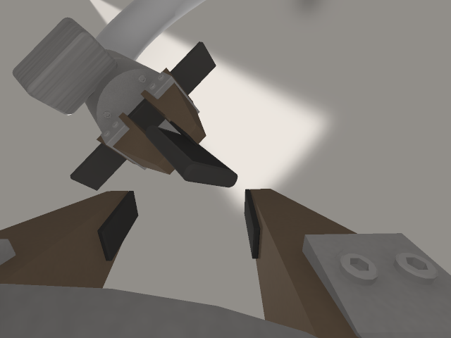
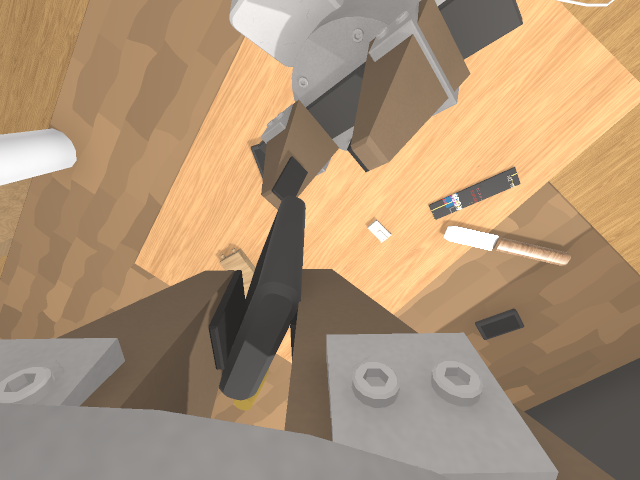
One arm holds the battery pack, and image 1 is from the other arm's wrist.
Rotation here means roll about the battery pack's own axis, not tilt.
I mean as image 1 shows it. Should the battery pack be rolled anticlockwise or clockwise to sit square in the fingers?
clockwise
